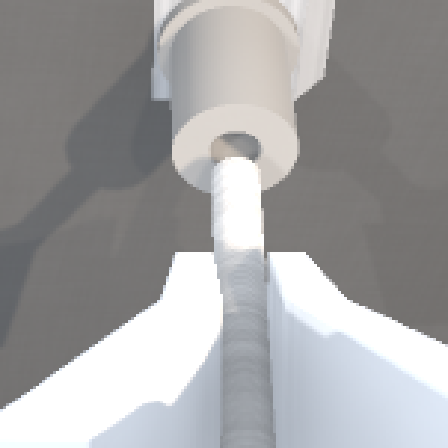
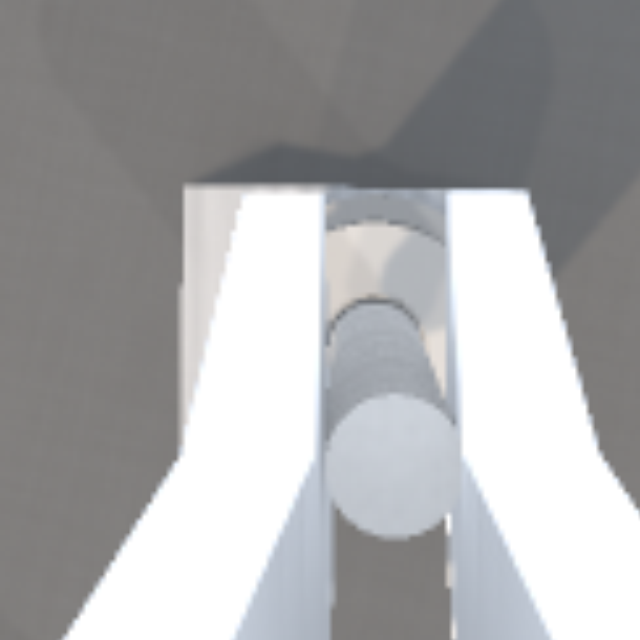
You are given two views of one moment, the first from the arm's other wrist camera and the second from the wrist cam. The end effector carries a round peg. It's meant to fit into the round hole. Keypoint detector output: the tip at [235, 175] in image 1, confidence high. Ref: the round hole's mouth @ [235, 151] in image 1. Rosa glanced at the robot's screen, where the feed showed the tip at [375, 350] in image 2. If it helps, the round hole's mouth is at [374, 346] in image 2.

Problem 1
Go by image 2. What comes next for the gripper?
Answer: It's lined up and straight, so slide it straight in.
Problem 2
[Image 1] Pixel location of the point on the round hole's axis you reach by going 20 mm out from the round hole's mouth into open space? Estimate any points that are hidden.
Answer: [241, 253]
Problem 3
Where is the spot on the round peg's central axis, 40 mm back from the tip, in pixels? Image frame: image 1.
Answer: [244, 401]
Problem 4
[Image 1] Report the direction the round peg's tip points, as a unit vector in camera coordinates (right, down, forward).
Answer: [0.02, -0.70, 0.72]
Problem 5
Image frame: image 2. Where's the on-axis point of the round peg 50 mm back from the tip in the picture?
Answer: [393, 457]
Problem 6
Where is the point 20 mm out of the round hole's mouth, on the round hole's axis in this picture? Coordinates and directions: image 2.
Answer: [373, 369]
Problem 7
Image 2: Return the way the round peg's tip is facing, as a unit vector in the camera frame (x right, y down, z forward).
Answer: [0.01, 0.10, 0.99]
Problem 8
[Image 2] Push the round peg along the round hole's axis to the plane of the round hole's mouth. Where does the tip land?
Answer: [376, 345]
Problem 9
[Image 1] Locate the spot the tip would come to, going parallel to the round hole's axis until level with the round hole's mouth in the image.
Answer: [234, 152]
